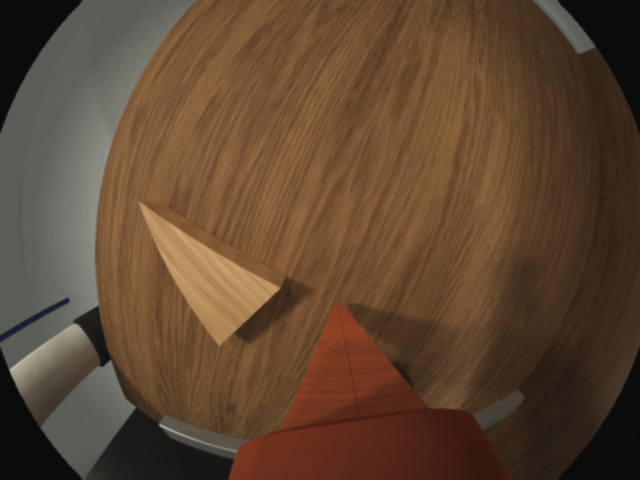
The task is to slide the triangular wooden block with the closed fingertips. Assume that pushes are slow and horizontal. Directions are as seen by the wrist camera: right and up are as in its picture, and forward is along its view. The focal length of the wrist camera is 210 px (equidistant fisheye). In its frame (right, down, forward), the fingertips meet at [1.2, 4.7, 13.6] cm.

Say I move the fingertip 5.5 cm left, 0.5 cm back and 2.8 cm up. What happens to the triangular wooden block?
It slides, and turns counterclockwise by about 15° (seen from above).

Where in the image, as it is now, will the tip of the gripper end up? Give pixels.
[253, 269]

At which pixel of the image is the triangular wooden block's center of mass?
[209, 275]

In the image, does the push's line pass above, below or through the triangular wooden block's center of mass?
Above it

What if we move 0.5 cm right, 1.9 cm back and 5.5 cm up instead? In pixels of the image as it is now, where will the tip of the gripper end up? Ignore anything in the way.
[349, 225]

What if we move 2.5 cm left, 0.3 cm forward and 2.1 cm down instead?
[301, 335]

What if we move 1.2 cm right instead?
[355, 309]

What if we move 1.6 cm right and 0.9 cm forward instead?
[358, 305]
